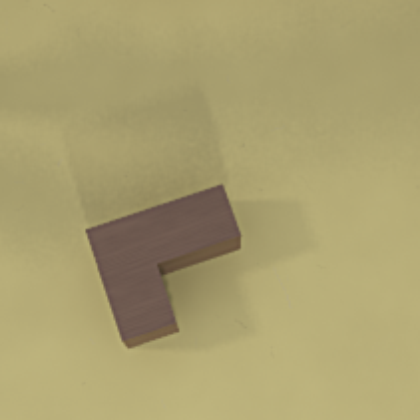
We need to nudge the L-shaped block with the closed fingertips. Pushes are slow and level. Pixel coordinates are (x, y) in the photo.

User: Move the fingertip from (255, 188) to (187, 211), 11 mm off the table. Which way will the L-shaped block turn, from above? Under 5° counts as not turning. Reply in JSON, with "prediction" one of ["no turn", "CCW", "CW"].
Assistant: {"prediction": "CCW"}
